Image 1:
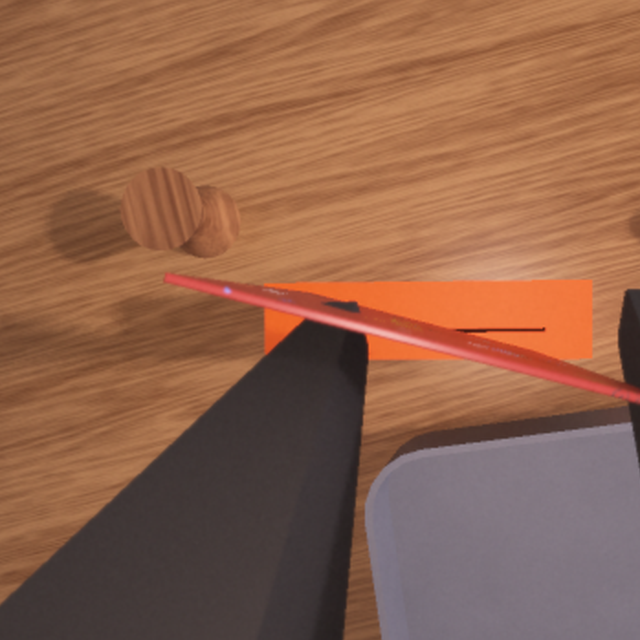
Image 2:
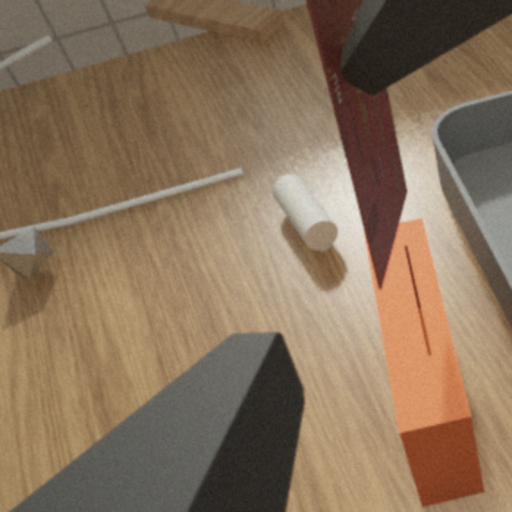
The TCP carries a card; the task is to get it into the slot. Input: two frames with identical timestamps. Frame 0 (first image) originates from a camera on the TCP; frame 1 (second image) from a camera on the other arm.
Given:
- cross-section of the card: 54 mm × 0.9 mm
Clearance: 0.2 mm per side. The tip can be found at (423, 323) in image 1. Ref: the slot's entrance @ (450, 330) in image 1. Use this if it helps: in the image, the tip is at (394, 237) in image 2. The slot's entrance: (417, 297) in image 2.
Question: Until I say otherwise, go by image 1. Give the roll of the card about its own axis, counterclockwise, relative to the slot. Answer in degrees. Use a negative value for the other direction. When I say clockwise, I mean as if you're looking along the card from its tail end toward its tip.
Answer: -15
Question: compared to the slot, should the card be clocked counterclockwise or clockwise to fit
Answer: counterclockwise
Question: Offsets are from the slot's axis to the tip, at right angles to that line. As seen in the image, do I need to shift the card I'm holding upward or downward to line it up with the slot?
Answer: downward
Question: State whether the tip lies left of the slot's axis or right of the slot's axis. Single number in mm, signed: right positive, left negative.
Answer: -3.7
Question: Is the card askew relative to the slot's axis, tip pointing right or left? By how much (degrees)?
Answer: left, 9°
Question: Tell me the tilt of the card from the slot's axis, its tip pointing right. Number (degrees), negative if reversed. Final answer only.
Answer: -9
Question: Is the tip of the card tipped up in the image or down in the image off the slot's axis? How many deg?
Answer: 0°
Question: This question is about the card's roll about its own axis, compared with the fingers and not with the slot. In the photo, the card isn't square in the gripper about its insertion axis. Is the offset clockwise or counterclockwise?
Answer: Clockwise
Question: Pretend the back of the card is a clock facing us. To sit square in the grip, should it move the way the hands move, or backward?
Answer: It should move backward, 17°.
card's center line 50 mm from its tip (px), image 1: (431, 333)
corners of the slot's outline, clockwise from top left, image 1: (361, 329), (541, 327), (541, 331), (361, 333)
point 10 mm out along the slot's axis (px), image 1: (447, 331)
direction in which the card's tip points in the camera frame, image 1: [-0.10, -0.02, 0.99]
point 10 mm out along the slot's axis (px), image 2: (412, 277)
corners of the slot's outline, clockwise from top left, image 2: (404, 248), (407, 247), (431, 352), (427, 353)
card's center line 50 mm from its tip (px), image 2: (360, 86)
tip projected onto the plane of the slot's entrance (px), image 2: (410, 306)
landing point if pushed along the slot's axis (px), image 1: (437, 321)
